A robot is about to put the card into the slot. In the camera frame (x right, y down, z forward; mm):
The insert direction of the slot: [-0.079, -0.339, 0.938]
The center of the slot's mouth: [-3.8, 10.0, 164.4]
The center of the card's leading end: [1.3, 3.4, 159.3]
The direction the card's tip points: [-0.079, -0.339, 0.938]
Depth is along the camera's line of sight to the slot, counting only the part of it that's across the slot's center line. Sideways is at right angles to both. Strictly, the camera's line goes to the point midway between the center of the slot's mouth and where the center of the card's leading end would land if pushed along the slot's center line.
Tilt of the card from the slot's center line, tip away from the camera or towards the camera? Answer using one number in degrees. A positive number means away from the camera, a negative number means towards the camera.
0
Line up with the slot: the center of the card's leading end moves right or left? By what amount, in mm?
6.2 mm left
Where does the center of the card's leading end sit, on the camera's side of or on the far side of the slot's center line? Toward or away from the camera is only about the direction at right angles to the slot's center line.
camera's side
